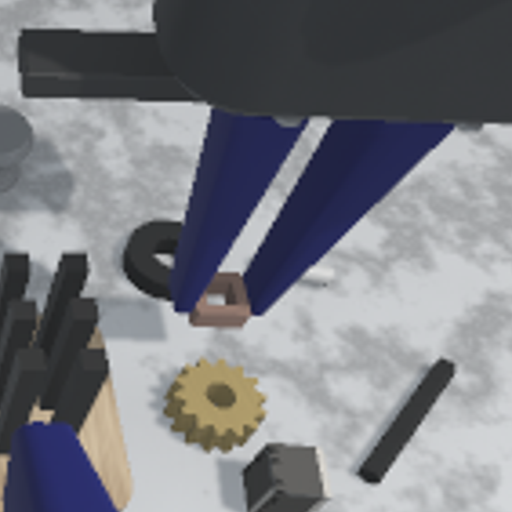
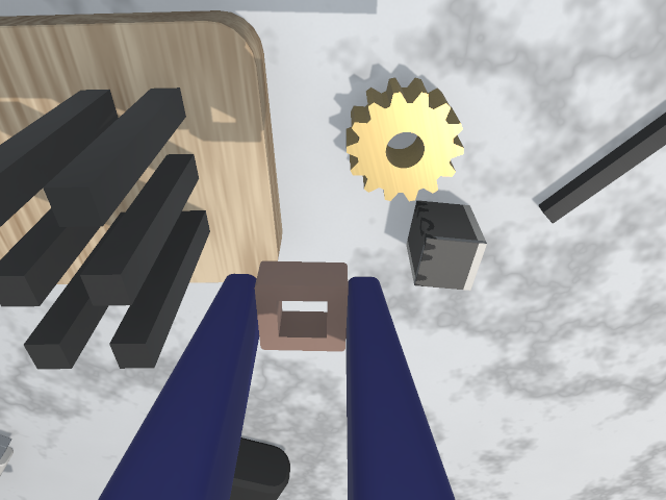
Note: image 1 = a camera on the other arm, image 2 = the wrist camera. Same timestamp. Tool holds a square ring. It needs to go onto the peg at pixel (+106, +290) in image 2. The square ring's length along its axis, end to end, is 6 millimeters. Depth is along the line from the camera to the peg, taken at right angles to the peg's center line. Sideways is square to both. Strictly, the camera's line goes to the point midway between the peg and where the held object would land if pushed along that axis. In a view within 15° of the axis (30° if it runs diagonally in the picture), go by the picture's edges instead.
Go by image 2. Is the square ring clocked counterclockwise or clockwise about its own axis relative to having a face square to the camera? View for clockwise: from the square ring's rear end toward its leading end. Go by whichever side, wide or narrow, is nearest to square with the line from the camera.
Counterclockwise
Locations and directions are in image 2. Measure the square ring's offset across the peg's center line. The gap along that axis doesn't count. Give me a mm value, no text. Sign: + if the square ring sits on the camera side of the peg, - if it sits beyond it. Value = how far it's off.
14
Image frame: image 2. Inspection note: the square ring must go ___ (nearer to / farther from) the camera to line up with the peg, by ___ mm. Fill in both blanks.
Farther from, 14 mm
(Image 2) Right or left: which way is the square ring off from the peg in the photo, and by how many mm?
Right, 32 mm
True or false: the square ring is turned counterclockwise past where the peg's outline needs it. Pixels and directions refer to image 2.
False
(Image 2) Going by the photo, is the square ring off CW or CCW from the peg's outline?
It's off 2.5° CW.
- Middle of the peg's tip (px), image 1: (85, 308)
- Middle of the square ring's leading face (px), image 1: (211, 307)
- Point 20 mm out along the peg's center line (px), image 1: (103, 262)
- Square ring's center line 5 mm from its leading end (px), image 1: (218, 296)
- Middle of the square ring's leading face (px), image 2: (304, 294)
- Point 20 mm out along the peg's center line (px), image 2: (48, 383)
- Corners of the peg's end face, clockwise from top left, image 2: (80, 275), (120, 274), (131, 305), (93, 305)
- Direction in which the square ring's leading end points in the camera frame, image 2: [0.01, -0.58, 0.82]
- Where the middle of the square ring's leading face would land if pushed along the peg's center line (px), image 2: (304, 289)
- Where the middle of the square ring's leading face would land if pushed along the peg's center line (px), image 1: (210, 309)
